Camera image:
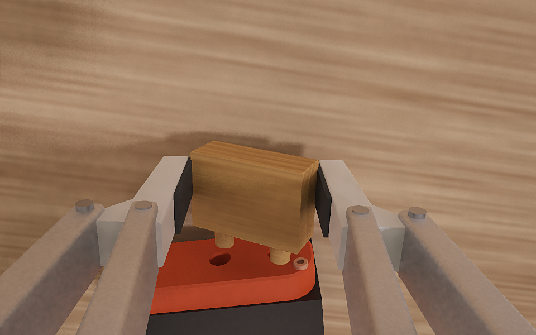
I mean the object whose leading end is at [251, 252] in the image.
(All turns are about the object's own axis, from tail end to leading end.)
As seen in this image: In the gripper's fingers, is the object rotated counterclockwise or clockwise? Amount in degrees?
clockwise, 26.6°

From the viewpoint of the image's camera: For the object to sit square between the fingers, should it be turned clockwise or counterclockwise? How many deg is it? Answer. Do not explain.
counterclockwise, 26.6°
